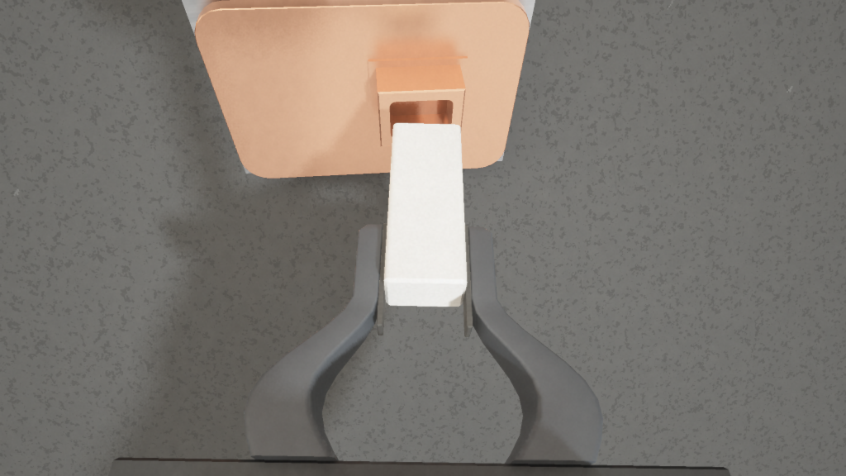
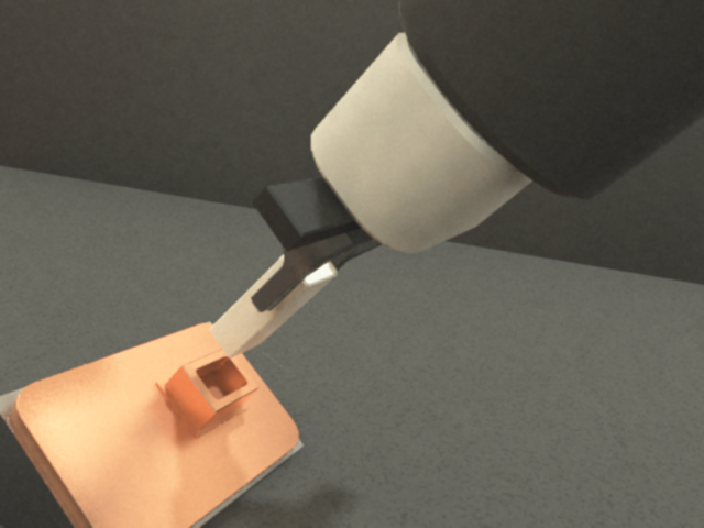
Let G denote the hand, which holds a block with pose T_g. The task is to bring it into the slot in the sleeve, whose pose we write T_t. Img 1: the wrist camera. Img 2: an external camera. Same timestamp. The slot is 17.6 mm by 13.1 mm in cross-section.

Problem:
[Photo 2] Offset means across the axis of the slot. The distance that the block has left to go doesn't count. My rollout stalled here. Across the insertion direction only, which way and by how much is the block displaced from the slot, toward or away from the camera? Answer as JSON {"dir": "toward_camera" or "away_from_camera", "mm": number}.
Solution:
{"dir": "away_from_camera", "mm": 2}

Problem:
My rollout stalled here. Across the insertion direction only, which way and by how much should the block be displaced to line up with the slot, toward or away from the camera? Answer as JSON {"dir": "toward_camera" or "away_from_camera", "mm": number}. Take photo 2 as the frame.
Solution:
{"dir": "toward_camera", "mm": 2}

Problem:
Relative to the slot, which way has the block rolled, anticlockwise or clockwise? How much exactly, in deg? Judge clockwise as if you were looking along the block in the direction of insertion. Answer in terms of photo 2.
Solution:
0°

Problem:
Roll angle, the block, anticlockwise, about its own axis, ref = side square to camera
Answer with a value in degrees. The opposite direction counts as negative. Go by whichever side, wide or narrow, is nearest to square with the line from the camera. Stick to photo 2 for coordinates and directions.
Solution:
-14

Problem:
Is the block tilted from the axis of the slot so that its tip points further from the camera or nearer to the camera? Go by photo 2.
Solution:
Further

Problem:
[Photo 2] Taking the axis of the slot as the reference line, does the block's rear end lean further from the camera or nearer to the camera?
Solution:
Nearer
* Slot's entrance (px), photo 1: [421, 119]
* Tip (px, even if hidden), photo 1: [426, 139]
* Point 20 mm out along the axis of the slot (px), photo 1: [428, 170]
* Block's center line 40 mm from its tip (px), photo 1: [424, 278]
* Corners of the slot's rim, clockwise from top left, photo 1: [389, 102], [453, 99], [450, 136], [390, 138]
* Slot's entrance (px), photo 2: [222, 377]
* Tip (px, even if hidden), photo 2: [235, 336]
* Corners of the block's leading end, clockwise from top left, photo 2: [210, 330], [241, 317], [259, 342], [228, 357]
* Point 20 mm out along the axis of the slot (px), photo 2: [254, 342]
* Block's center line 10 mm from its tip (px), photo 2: [251, 321]
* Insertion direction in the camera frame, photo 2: [-0.63, 0.64, 0.44]
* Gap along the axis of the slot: 0.015 m
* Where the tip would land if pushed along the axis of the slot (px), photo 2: [211, 363]
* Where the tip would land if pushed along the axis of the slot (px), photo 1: [421, 101]
